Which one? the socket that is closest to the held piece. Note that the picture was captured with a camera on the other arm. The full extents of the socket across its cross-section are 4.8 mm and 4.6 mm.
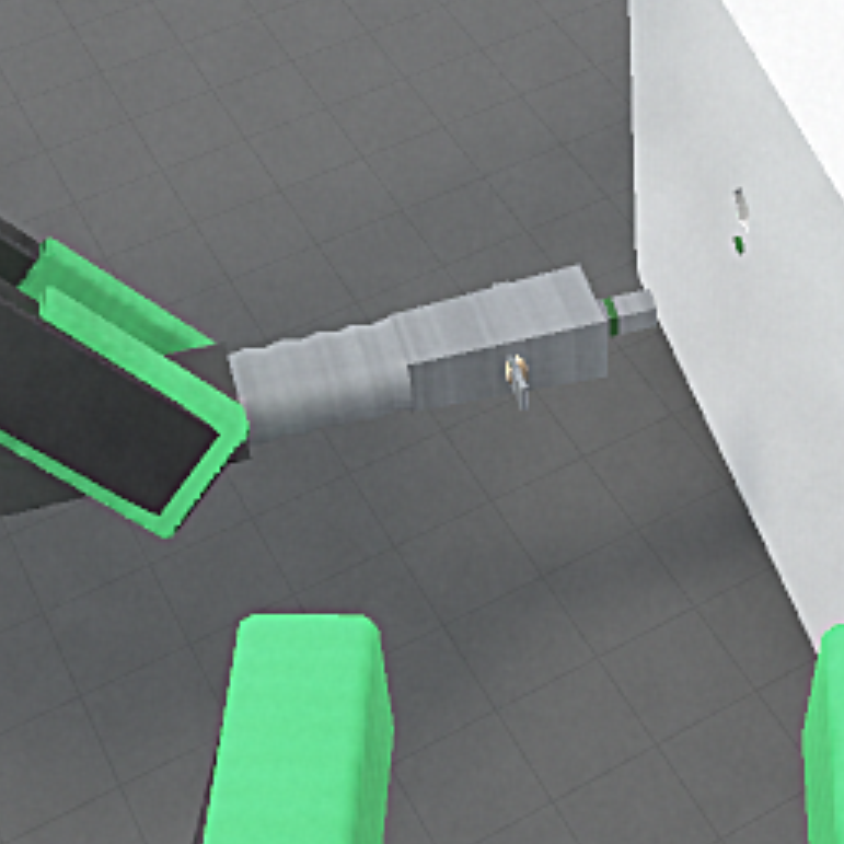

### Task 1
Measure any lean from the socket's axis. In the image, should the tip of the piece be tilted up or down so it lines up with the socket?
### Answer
up
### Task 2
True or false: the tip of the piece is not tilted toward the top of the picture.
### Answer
True
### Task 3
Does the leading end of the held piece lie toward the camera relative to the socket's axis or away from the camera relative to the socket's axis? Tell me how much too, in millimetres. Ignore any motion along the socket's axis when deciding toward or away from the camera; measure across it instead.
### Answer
Away, 2.5 mm
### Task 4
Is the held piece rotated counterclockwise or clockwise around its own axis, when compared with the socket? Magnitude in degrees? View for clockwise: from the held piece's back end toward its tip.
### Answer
Unclear from this view: probably between 10 degrees clockwise and 30 degrees counterclockwise. I'd look again from closer, or from another side.
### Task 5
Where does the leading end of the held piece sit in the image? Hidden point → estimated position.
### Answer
(651, 307)
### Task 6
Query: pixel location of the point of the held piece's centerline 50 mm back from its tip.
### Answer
(180, 412)
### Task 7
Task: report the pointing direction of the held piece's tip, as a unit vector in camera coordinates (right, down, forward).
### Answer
[0.94, -0.21, 0.25]
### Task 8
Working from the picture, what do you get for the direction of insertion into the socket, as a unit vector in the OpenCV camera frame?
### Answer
[0.95, -0.25, 0.21]
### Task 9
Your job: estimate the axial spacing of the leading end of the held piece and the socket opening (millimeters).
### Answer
11.7 mm
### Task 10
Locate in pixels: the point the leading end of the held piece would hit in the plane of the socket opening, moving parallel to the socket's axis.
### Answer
(753, 280)
